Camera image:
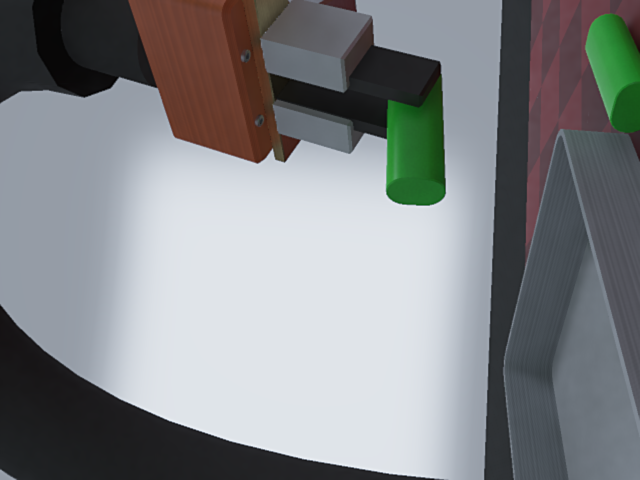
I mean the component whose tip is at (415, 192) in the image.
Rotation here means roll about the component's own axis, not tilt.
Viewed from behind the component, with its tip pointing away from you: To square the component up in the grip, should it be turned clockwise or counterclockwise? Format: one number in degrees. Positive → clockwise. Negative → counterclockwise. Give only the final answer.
+6
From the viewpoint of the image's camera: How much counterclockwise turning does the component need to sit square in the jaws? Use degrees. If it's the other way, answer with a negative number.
+6
